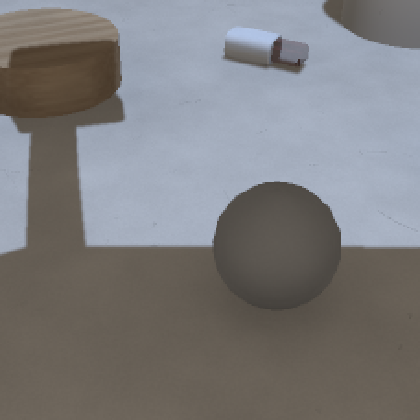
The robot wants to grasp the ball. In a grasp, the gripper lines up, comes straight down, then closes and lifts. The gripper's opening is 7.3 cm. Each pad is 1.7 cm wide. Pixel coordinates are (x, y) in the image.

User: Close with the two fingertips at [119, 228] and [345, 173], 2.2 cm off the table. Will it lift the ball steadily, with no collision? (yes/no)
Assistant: no
